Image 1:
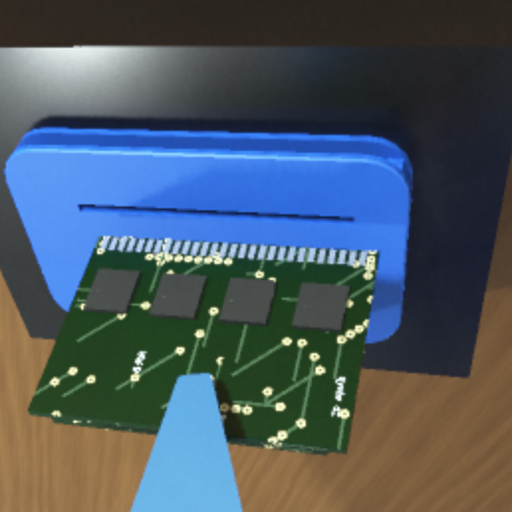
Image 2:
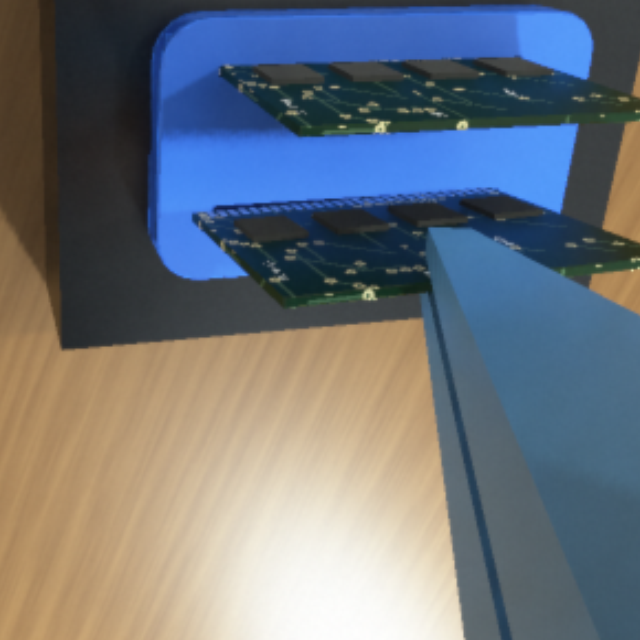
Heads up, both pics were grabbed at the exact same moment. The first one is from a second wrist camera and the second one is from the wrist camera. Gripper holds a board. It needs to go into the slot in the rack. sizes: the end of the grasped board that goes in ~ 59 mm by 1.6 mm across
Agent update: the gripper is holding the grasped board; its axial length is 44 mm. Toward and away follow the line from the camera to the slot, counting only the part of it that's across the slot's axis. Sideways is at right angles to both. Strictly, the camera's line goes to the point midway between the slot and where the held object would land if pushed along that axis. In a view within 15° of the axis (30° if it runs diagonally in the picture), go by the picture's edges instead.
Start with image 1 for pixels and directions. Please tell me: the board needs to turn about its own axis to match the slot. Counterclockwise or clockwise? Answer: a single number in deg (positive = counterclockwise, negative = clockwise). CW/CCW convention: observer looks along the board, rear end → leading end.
-1
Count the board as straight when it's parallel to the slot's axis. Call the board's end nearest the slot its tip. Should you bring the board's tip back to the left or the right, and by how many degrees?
The right, 2°
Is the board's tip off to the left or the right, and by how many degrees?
The left, 2°
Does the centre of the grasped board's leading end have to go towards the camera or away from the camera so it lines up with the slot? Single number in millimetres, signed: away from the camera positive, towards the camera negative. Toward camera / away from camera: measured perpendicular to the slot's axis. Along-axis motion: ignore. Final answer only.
0
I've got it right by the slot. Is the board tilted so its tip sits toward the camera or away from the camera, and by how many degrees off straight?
Tip toward the camera, 7°
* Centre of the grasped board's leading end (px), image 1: (233, 245)
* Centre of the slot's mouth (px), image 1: (210, 214)
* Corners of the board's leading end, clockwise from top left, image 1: (103, 235), (374, 250), (375, 256), (105, 240)
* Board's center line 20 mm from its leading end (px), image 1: (210, 323)
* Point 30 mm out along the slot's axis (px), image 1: (172, 316)
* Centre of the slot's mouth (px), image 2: (360, 201)
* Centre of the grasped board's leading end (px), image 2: (345, 203)
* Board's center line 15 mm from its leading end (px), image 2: (384, 224)
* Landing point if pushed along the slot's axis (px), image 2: (331, 191)
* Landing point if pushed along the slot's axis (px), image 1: (240, 225)
